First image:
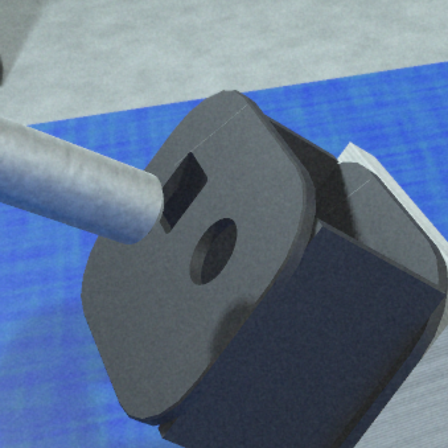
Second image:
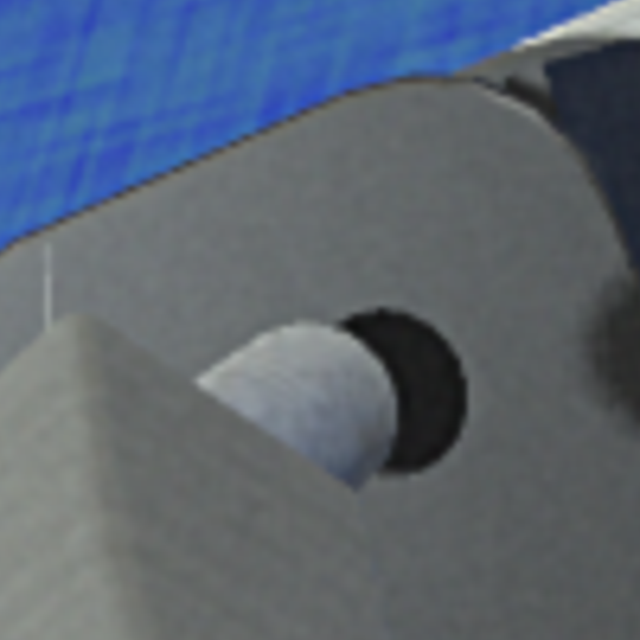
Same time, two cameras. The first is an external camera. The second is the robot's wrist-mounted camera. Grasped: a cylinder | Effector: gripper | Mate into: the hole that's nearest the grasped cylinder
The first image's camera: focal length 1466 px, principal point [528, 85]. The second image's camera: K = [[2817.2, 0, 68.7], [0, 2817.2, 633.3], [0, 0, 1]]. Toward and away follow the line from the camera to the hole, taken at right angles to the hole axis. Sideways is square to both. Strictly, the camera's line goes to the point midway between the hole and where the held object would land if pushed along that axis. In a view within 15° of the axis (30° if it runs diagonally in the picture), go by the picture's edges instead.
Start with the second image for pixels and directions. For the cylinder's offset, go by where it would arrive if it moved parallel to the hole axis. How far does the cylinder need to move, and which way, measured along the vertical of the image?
1 mm toward the bottom

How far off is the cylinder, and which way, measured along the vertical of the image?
1 mm toward the top

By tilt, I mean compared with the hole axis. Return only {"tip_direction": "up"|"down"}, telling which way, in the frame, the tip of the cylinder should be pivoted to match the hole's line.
{"tip_direction": "down"}

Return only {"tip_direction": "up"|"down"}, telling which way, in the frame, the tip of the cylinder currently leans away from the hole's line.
{"tip_direction": "up"}

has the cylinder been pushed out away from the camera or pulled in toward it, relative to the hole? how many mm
pulled in toward the camera, 2 mm

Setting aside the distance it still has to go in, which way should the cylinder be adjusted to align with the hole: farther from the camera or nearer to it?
Farther

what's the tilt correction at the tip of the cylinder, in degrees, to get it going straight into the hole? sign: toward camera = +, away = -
+8.9°

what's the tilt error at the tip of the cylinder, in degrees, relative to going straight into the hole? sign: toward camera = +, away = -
-8.9°

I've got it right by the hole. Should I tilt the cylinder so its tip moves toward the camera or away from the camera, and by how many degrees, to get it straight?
Tip toward the camera, 8.9°
